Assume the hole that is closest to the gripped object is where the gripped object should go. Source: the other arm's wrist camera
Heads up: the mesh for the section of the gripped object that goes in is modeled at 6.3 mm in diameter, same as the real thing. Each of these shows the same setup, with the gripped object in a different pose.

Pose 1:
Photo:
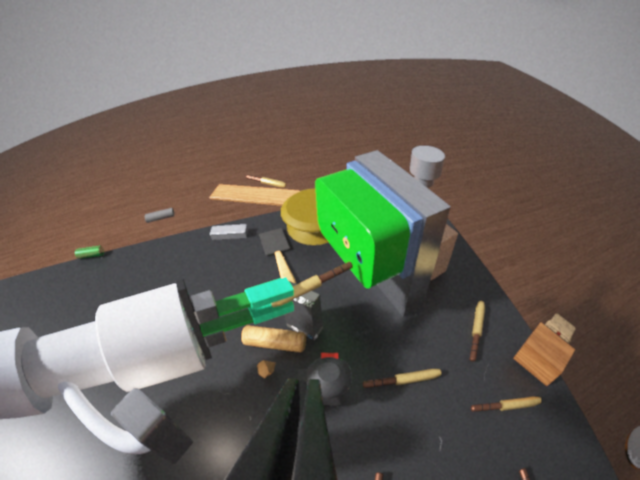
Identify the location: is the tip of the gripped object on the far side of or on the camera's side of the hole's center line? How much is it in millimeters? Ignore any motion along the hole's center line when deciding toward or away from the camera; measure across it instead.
Far side, 4.4 mm
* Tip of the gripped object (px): [351, 264]
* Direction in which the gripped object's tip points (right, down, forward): [0.88, -0.41, 0.23]

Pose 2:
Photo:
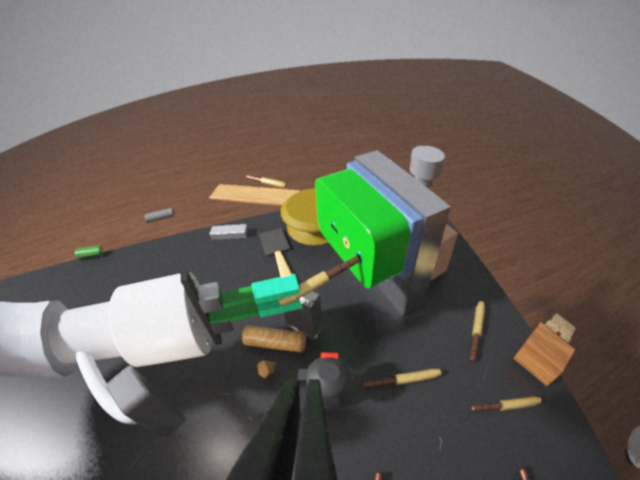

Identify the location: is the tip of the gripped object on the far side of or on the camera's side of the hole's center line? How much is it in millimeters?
Camera's side, 0.1 mm
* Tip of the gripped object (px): [358, 258]
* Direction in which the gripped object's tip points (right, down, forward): [0.86, -0.46, 0.19]

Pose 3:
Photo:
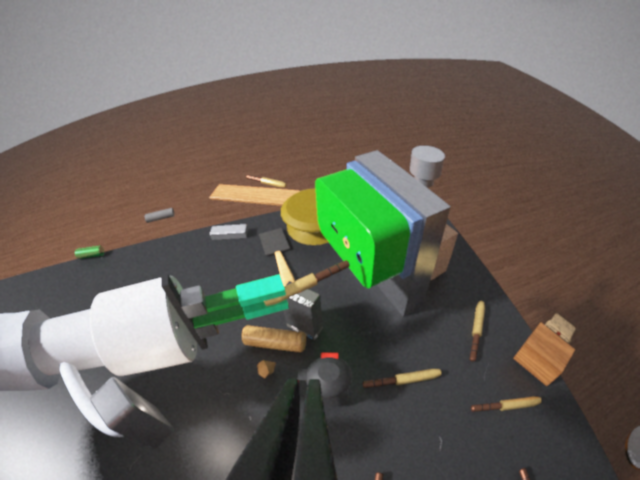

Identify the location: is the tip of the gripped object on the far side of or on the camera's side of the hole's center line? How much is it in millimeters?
Camera's side, 3.1 mm
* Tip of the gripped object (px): [348, 263]
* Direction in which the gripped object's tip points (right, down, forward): [0.88, -0.39, 0.27]

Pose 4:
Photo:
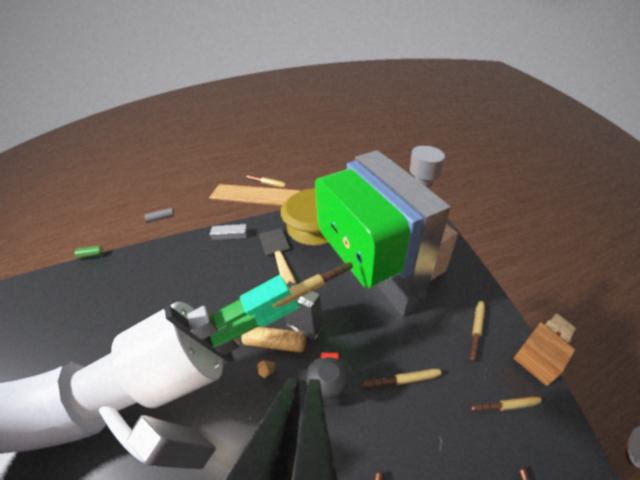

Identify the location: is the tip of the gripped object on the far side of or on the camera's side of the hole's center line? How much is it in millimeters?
Far side, 0.6 mm
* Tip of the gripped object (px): [351, 264]
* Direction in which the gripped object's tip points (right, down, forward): [0.82, -0.36, 0.44]

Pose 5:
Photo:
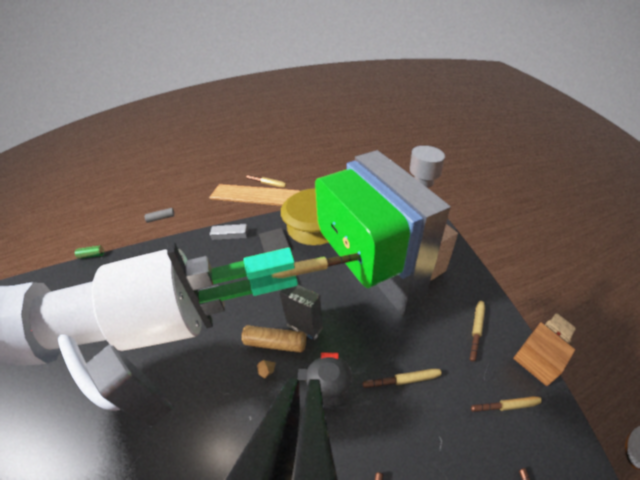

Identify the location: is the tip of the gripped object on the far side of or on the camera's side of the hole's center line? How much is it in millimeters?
Camera's side, 2.3 mm
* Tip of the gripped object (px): [358, 256]
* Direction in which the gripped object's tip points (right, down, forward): [0.90, -0.15, 0.41]
